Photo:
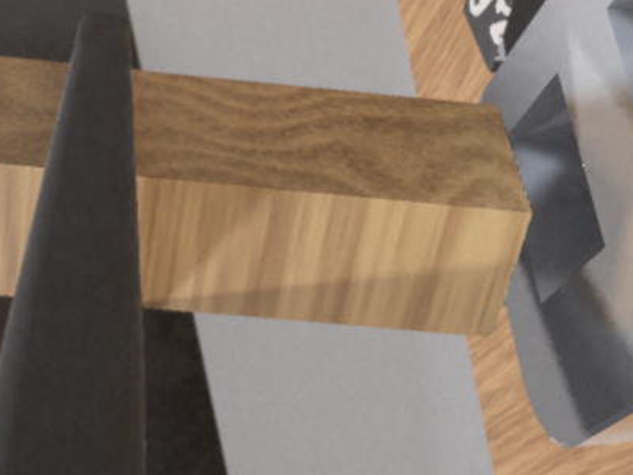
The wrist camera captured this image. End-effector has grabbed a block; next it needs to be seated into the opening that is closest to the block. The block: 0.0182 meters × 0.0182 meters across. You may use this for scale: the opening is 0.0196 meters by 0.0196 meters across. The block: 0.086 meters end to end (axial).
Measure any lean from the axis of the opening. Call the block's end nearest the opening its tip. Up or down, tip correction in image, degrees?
Up 8.8°
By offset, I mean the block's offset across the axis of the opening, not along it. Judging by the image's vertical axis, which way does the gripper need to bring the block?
Up
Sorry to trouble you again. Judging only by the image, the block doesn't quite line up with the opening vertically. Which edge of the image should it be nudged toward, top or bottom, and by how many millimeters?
Top, 3 mm
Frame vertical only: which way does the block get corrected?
Toward the top
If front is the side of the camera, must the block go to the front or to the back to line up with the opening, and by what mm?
To the front, 4 mm.
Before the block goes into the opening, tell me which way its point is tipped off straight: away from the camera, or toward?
Toward
